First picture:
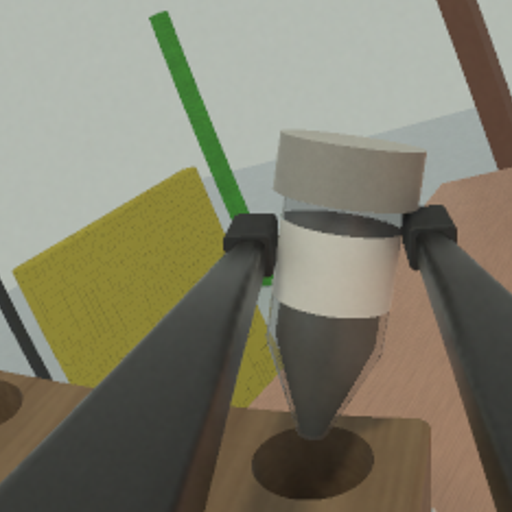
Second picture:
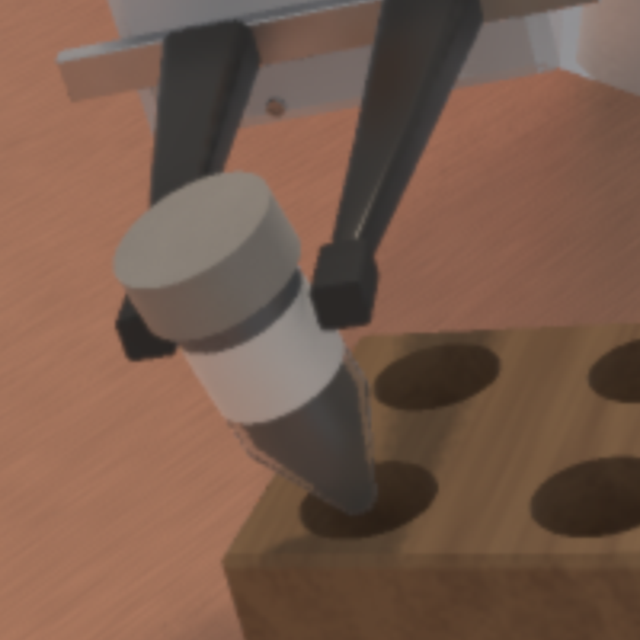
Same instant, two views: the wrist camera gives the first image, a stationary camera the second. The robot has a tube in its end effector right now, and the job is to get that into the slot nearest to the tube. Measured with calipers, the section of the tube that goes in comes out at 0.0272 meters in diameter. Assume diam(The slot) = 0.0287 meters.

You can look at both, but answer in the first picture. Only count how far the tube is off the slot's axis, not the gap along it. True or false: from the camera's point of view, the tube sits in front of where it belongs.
False
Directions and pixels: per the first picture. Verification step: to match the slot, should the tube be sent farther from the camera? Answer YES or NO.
NO
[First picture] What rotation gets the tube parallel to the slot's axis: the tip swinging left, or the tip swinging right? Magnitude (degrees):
Right, 12°
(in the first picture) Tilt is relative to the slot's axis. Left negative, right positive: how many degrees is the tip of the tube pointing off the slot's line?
-12°
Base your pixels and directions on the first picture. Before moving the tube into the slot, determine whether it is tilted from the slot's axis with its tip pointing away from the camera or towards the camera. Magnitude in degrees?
Towards, 9°
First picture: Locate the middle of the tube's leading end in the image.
[311, 433]
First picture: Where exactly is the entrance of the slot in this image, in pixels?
[312, 460]
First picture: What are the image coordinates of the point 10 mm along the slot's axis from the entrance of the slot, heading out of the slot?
[308, 428]
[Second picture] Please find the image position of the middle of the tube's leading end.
[360, 503]
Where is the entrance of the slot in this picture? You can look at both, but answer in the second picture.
[368, 499]
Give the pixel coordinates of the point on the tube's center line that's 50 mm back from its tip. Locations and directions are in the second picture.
[245, 317]
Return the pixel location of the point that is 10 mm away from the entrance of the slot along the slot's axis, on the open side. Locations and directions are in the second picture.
[356, 457]
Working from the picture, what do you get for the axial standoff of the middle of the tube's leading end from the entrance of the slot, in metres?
0.003 m
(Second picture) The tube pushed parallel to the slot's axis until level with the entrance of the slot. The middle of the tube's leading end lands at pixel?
[364, 517]
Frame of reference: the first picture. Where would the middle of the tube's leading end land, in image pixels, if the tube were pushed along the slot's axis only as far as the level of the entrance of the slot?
[312, 443]
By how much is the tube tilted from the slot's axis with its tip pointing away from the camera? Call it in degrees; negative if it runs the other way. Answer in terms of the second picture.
+7
